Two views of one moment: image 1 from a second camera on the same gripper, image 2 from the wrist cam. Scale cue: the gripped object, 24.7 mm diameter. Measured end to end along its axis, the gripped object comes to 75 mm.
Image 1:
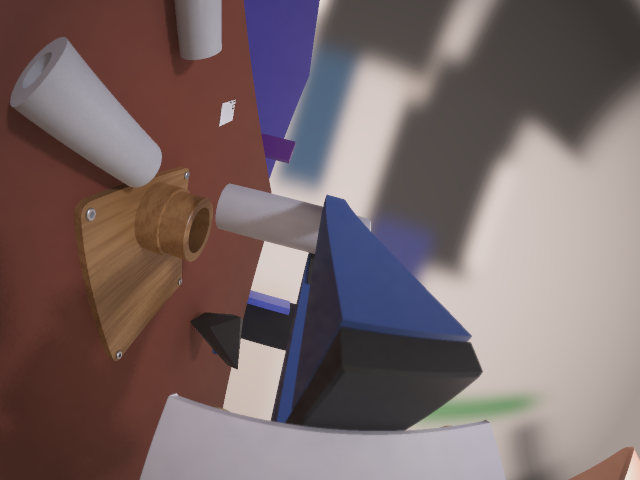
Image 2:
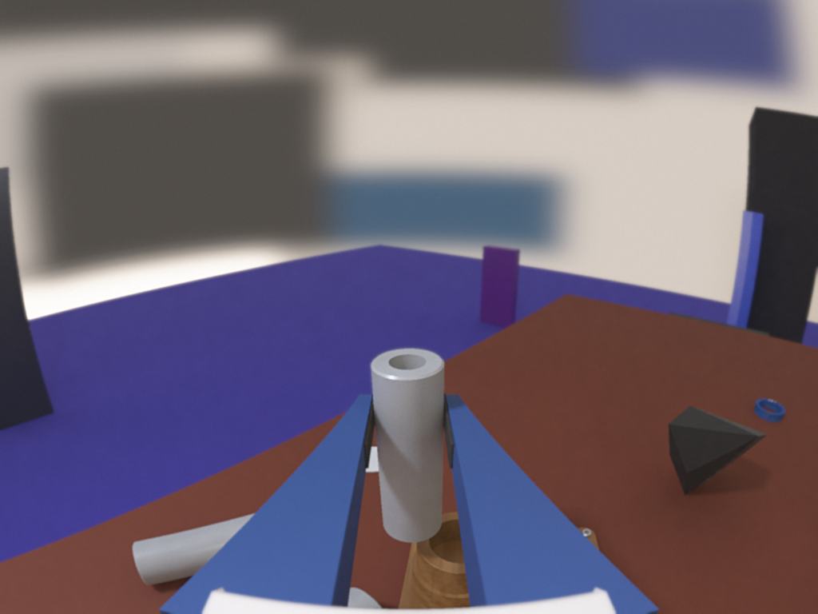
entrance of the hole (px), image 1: (199, 230)
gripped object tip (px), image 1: (225, 206)
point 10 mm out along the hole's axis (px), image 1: (214, 234)
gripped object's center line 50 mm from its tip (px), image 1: (316, 229)
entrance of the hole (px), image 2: (460, 540)
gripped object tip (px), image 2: (412, 521)
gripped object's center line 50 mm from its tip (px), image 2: (409, 425)
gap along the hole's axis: 16 mm
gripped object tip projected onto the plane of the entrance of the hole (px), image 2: (412, 545)
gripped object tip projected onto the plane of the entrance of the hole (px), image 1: (199, 199)
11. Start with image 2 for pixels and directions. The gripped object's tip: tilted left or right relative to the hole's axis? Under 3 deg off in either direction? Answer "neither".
neither
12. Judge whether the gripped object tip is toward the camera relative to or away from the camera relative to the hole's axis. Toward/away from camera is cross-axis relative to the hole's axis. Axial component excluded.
toward
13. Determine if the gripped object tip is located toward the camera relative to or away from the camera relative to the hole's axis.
toward
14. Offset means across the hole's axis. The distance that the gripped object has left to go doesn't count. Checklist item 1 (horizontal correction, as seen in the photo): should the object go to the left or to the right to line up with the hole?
Right
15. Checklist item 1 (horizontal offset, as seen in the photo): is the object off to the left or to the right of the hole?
Left
